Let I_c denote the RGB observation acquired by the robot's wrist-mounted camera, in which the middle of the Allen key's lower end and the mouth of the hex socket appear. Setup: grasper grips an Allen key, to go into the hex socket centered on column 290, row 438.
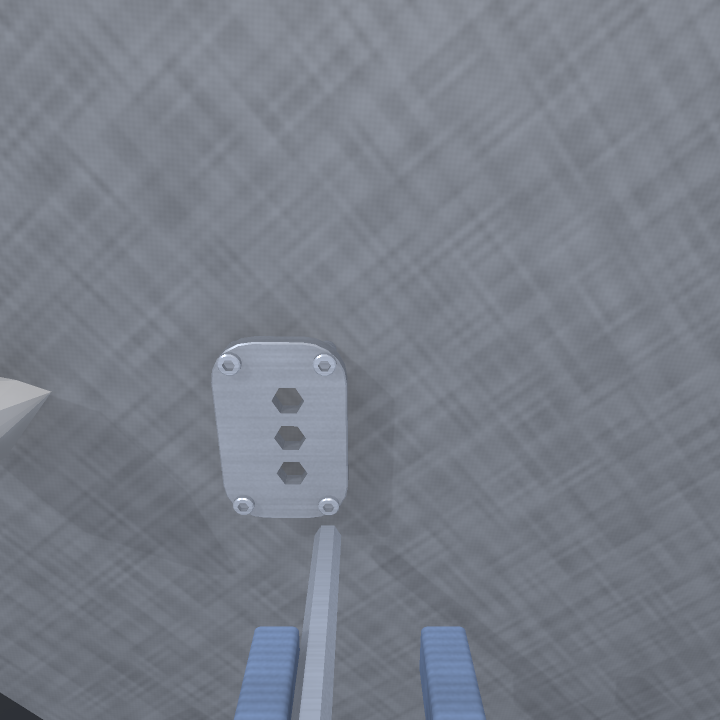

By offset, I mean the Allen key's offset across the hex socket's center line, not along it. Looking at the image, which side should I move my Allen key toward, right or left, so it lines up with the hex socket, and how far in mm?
Left, 14.5 mm
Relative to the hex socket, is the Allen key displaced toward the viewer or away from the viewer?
Away from the viewer
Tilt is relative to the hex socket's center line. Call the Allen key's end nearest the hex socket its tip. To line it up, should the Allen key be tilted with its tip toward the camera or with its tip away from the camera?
Tilt it 6° with its tip toward the camera.
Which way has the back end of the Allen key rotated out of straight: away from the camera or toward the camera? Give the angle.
Toward the camera, 6°
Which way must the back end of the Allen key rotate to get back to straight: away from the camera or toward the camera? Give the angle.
Away from the camera, 6°
